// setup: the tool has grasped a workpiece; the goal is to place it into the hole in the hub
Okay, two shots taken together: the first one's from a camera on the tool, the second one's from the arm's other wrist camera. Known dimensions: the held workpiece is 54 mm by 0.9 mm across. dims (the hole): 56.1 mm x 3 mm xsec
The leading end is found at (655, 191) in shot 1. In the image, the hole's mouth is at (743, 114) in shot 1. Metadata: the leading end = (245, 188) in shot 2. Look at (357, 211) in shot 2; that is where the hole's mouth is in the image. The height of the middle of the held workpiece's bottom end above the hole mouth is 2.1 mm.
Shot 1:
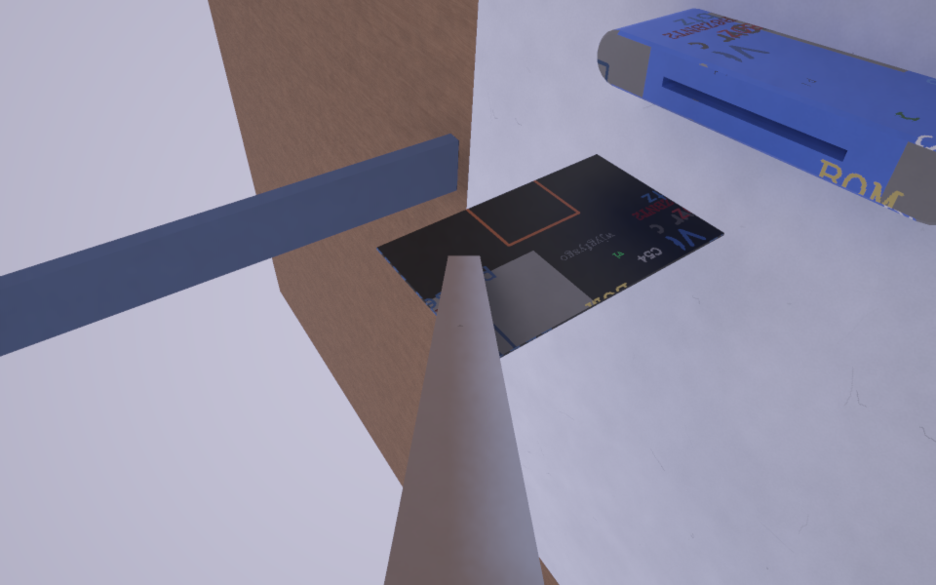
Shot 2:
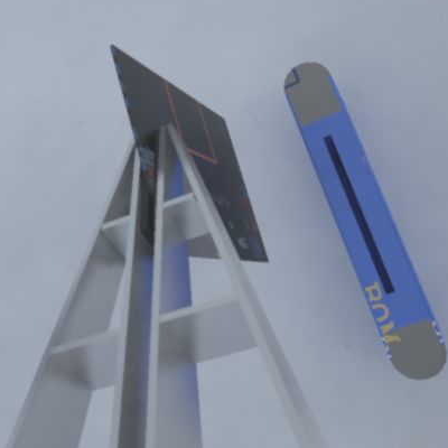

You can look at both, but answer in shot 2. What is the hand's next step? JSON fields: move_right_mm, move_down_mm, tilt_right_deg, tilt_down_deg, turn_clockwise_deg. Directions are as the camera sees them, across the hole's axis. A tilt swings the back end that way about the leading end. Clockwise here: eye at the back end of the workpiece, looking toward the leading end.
{"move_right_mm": 37.5, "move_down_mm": 9.5, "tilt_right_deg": 2, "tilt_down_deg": -1, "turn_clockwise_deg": -2}
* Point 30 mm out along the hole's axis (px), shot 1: (663, 146)
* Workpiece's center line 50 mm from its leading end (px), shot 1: (531, 250)
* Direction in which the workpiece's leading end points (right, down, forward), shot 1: [0.83, -0.40, 0.38]
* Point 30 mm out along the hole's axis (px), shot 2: (346, 200)
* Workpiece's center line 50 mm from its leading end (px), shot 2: (193, 167)
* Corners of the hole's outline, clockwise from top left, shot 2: (322, 137), (330, 134), (395, 291), (386, 294)
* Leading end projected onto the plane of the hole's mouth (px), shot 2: (246, 189)
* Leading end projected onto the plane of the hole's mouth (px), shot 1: (660, 188)
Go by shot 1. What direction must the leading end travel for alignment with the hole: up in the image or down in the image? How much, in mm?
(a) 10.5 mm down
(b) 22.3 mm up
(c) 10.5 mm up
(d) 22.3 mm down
c
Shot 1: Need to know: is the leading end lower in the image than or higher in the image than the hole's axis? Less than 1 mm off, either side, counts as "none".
Lower
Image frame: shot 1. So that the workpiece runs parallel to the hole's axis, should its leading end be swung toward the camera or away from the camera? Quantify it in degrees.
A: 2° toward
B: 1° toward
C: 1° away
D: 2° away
D
